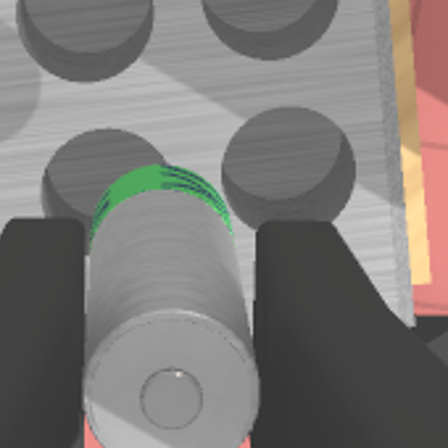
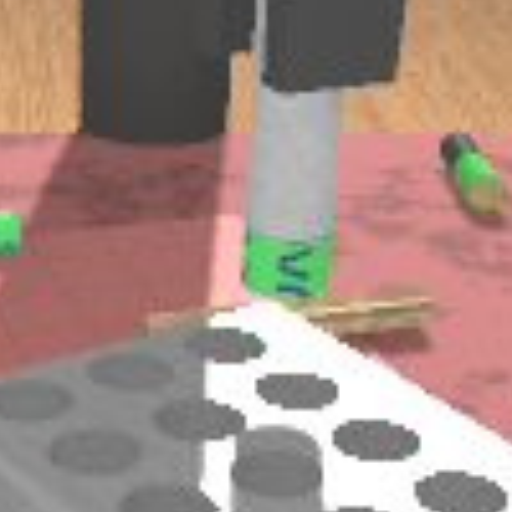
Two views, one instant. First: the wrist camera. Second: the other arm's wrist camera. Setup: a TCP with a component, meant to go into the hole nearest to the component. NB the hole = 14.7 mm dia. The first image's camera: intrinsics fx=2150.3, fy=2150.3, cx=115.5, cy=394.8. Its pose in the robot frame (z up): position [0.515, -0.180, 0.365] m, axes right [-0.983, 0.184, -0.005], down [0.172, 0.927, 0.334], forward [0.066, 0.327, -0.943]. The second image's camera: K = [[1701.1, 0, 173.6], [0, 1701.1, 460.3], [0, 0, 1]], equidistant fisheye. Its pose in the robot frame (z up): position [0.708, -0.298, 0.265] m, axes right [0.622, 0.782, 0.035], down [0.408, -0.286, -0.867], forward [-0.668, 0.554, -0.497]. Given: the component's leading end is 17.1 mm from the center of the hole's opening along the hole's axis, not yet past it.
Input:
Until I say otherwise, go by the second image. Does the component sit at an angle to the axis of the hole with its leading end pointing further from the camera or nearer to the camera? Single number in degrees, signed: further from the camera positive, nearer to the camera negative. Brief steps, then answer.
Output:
If it were straight, the component would be seen about 66° from end-on
It's seen about 66° from end-on
Its tail end leans 66 - 66 = 0°
So: 0
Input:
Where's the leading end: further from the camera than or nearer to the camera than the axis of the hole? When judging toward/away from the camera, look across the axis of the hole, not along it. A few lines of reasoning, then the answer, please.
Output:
The second image: leading end at (284, 283), hole at (297, 390)
The first image: leading end at (161, 232), hole at (107, 194)
Let g be the gap along the axis, d the offset away from the second image's camera, and s the offset to the right in the second image
s ≈ -3.4 mm
In the second image it looks 17.2 mm out along the axis: 0.89 g + 0.46 d = 17.2
In the first image it looks 5.6 mm across the axis (right is positive): 0.85 d - 0.52 s = 5.6
Solving: g = 17.0 mm, d = 4.5 mm
So: further
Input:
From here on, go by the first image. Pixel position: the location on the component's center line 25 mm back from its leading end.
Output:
(165, 304)
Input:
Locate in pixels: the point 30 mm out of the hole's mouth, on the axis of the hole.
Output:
(105, 271)
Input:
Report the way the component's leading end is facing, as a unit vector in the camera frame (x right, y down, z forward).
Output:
[0.00, -0.33, 0.94]
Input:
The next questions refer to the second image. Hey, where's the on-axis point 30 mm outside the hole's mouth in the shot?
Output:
(310, 221)
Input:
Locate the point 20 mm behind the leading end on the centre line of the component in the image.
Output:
(292, 168)
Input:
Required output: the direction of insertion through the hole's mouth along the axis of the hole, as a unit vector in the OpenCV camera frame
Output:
[-0.03, 0.87, 0.50]
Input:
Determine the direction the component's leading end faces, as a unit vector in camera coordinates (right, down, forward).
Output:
[-0.03, 0.87, 0.50]
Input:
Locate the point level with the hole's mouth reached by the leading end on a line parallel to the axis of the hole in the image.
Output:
(278, 376)
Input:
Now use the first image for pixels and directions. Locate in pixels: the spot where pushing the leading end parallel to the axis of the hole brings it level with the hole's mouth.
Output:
(158, 191)
